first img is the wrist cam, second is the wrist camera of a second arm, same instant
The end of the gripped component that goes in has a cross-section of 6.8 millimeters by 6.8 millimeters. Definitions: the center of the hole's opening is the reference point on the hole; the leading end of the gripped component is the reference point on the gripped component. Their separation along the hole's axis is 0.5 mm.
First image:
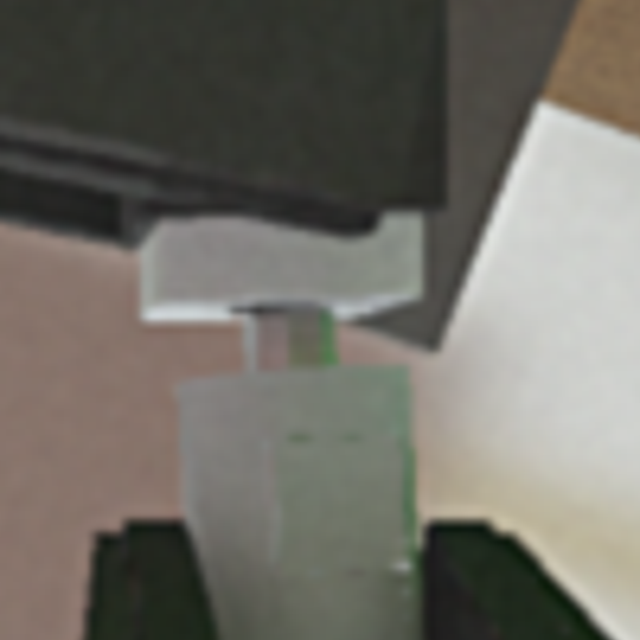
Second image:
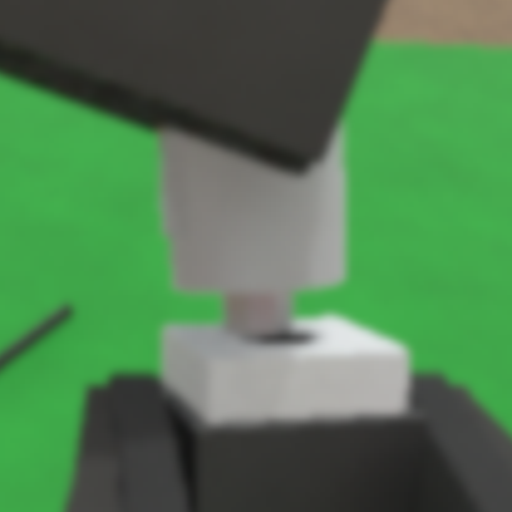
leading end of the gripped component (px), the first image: (288, 313)
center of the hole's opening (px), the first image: (271, 308)
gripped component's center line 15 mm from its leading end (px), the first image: (298, 498)
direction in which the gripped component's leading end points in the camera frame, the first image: [-0.06, -1.00, -0.05]
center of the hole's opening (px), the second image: (278, 337)
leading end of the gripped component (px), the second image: (257, 331)
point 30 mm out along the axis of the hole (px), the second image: (287, 28)
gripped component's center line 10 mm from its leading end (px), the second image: (255, 233)
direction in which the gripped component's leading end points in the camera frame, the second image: [0.07, 0.97, 0.25]
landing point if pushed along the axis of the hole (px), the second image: (257, 336)
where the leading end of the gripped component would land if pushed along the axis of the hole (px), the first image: (288, 306)

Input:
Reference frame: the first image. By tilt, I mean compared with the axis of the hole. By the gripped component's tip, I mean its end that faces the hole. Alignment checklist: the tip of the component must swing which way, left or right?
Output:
right

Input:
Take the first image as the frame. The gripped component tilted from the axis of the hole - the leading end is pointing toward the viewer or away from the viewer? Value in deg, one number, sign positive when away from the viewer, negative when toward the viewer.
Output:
2

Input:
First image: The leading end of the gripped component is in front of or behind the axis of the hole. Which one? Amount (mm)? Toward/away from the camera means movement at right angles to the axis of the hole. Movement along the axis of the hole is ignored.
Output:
in front, 1.7 mm
